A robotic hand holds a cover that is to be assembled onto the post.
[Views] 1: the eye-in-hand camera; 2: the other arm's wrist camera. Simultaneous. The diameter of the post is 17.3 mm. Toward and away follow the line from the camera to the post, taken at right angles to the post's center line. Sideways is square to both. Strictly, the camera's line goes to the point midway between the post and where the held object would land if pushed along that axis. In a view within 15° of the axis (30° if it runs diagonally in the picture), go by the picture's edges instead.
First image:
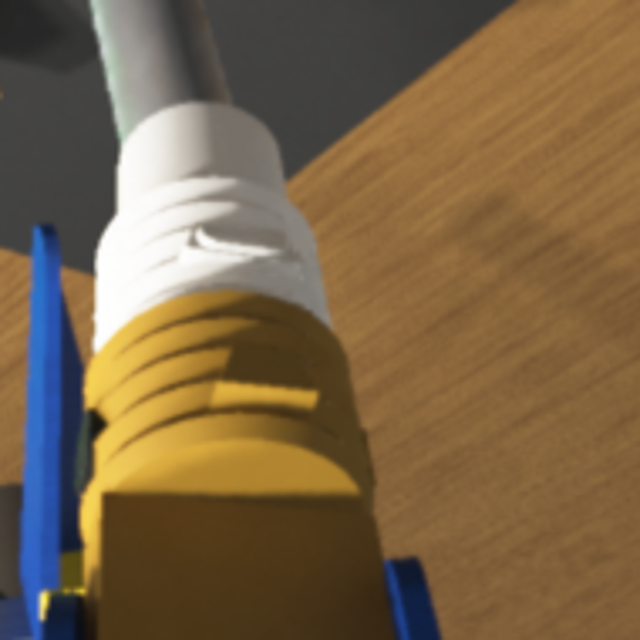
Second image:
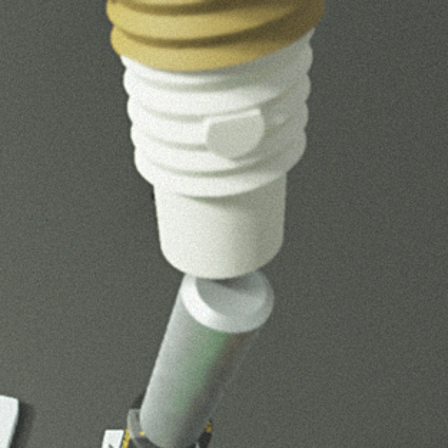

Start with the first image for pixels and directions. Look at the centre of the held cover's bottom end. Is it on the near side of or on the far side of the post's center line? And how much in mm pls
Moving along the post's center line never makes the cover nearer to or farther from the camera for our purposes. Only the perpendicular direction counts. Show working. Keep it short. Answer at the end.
The first image: leading end at (200, 167), post at (190, 176)
The second image: leading end at (220, 238), post at (230, 286)
Let g be the gap along the axis, d the offset away from the first image's camera, and s the offset to the right in the first image
s ≈ 1.7 mm
In the first image it looks -0.9 mm out along the axis: 0.81 g + 0.58 d = -0.9
In the second image it looks 7.6 mm out along the axis: 0.6 g - 0.49 d + 0.63 s = 7.6
Solving: g = 4.5 mm, d = -7.8 mm
Answer: 7.8 mm to the near side
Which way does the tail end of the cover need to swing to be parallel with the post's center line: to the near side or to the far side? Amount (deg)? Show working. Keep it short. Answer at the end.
If it were straight, the cover would be seen about 54° from end-on
It's seen about 37° from end-on
Its tail end leans 54 - 37 = 17° to the near side, so its leading end points to the far side
Answer: 17° to the far side
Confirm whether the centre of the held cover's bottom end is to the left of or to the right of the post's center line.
Right
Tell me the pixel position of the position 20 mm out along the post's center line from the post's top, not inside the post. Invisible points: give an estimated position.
(220, 294)
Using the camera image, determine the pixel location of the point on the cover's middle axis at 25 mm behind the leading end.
(210, 292)
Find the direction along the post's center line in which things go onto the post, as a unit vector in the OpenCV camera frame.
[-0.24, -0.75, 0.61]
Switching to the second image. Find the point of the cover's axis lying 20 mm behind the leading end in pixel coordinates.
(217, 144)
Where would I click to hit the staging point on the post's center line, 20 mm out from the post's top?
(261, 216)
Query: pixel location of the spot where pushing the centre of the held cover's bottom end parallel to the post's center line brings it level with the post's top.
(215, 253)
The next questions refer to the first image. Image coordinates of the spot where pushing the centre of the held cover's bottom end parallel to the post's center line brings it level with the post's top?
(194, 141)
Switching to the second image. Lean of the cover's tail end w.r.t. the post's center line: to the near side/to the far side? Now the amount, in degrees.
7° to the far side
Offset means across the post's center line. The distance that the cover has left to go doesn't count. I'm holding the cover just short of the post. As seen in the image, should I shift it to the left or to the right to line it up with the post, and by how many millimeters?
To the right, 4.9 mm
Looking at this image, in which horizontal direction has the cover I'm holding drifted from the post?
To the left.
